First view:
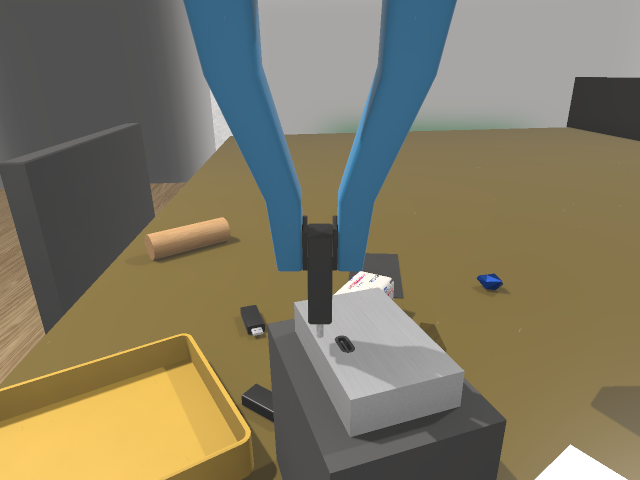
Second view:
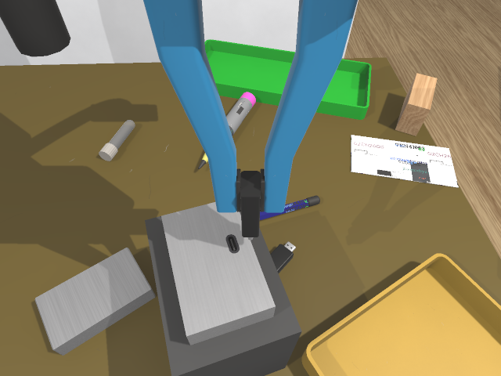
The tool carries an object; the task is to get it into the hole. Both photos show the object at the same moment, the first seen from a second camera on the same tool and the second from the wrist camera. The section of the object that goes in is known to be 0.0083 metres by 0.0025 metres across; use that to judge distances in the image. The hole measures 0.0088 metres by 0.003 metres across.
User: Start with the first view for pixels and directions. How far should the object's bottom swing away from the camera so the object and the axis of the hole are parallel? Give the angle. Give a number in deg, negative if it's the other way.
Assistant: -1
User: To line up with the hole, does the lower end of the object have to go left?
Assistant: No
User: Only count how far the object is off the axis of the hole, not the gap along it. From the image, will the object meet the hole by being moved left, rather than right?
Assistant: No
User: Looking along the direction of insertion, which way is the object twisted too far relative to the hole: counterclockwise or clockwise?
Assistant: clockwise
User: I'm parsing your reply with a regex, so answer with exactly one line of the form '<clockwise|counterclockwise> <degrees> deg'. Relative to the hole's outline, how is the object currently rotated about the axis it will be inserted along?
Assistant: clockwise 19 deg
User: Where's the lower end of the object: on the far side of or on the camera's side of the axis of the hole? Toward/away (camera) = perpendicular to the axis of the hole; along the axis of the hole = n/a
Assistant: Camera's side
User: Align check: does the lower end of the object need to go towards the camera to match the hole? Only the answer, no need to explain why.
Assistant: No
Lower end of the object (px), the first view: (320, 331)
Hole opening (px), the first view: (344, 343)
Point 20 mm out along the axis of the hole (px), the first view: (344, 295)
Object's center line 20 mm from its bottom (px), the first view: (320, 281)
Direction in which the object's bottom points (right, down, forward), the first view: [0.00, 0.93, 0.37]
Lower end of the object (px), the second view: (250, 233)
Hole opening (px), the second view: (232, 243)
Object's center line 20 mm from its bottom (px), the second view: (250, 209)
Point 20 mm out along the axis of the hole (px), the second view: (231, 222)
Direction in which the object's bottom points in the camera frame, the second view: [0.00, 0.63, 0.78]
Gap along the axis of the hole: 6.8 mm
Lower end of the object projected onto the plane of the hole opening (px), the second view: (250, 240)
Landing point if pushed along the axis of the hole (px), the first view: (320, 347)
